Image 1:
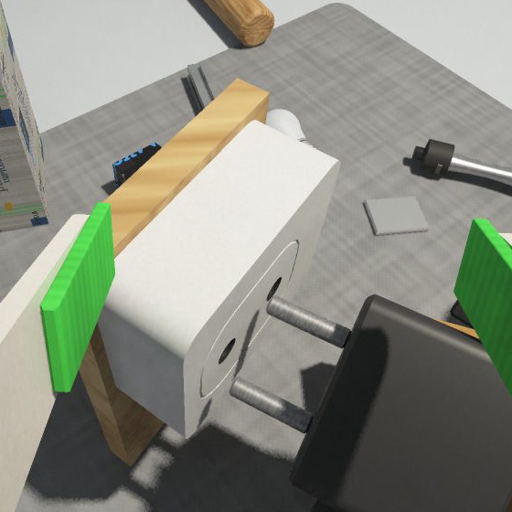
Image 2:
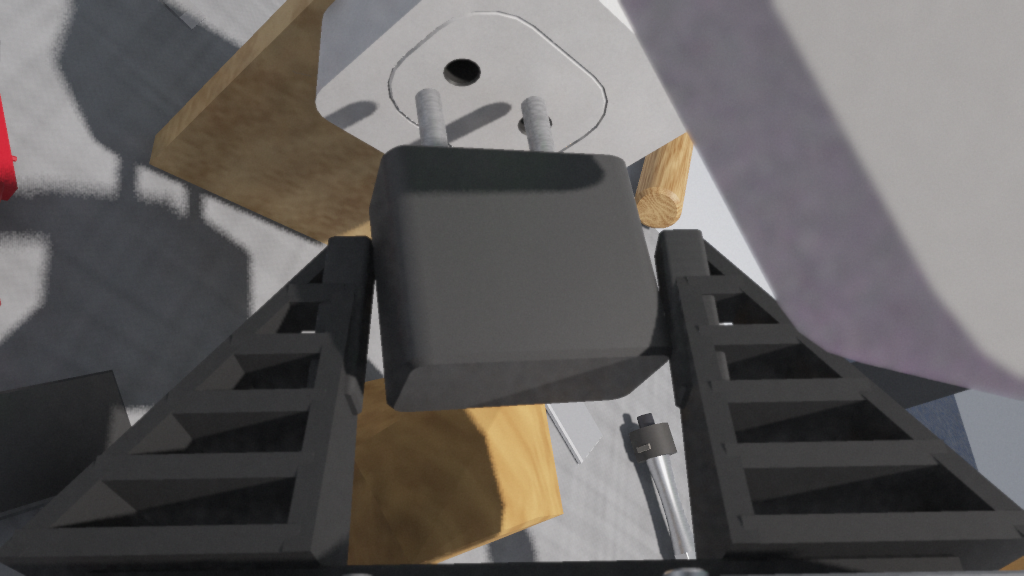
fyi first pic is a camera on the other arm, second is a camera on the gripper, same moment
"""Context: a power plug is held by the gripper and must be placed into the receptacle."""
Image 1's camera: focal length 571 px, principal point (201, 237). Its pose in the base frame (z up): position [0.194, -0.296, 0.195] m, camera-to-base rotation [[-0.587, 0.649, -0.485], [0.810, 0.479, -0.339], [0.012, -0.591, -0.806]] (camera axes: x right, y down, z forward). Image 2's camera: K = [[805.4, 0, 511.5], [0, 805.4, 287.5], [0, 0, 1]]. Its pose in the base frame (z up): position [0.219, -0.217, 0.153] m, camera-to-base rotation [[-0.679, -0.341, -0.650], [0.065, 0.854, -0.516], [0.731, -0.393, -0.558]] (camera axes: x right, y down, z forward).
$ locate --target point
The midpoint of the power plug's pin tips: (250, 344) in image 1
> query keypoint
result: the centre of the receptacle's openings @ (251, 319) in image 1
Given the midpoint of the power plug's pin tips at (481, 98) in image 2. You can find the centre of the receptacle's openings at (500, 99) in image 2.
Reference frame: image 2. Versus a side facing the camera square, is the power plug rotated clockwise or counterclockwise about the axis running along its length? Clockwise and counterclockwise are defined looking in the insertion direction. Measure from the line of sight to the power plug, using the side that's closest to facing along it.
Clockwise

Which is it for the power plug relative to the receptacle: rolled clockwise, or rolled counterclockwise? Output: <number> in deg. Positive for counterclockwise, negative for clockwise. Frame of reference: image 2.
31

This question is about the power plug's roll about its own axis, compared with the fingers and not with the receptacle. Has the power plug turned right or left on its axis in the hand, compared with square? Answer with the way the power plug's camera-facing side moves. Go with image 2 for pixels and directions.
Right

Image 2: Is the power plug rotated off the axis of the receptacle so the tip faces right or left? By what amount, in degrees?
5° left

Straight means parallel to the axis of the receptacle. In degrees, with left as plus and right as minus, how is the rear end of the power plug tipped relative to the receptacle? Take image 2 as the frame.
-5°

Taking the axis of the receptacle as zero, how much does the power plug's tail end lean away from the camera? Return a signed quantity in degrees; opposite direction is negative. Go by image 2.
5

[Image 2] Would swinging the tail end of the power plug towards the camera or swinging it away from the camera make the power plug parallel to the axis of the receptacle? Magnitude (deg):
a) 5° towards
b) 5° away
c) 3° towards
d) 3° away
a

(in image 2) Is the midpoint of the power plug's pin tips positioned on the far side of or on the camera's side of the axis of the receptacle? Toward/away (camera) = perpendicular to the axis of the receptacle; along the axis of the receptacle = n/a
Camera's side
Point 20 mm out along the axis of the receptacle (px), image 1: (331, 369)
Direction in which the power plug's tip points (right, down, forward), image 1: [-0.88, -0.39, 0.28]
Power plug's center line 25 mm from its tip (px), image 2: (502, 221)
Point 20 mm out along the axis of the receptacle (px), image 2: (506, 187)
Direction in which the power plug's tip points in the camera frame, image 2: [-0.15, -0.89, 0.43]
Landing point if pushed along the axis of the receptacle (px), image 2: (480, 85)
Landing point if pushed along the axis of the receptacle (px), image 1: (238, 336)

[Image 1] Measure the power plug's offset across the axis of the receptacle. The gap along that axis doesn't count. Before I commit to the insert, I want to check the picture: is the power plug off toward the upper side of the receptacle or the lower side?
It's off toward the lower side in the picture.

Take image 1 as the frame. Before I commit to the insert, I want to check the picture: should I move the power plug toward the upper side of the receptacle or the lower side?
Move it toward the upper side in the picture.

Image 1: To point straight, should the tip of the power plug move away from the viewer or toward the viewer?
away

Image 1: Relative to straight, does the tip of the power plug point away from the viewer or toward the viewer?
toward
